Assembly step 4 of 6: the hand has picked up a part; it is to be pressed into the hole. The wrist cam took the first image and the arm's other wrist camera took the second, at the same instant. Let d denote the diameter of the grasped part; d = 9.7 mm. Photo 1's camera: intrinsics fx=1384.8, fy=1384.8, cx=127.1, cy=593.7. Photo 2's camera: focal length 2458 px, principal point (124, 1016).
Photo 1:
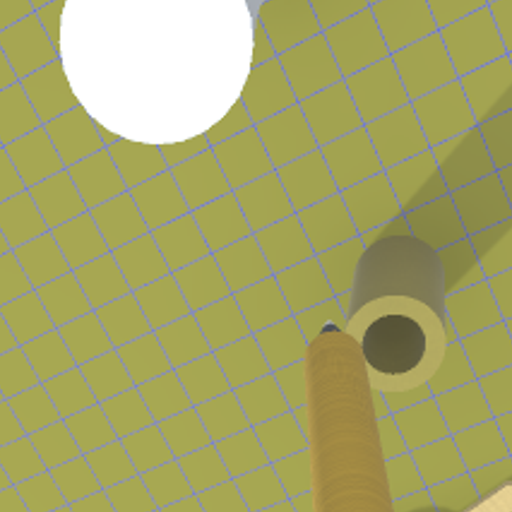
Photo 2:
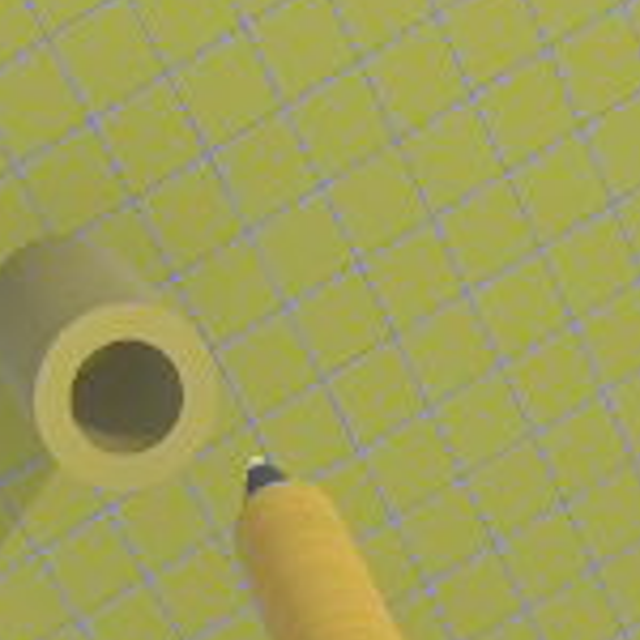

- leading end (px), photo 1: (329, 323)
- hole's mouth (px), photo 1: (393, 344)
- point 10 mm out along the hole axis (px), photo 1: (392, 364)
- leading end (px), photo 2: (254, 461)
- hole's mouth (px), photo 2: (126, 398)
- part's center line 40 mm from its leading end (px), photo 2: (320, 609)
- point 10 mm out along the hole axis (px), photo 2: (146, 422)
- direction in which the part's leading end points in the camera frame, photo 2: [-0.09, -0.50, 0.86]
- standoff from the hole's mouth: 6 mm
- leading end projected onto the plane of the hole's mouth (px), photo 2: (241, 446)
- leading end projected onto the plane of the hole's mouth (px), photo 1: (331, 312)

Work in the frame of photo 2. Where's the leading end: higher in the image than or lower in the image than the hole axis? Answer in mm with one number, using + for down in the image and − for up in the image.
5

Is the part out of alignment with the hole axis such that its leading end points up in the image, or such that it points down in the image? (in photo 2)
up

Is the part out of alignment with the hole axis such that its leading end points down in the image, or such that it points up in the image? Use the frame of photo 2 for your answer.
up

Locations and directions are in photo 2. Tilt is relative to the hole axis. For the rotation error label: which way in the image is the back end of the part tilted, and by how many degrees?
Left, 6°

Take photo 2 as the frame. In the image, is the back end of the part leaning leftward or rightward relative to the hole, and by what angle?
Leftward, 6°
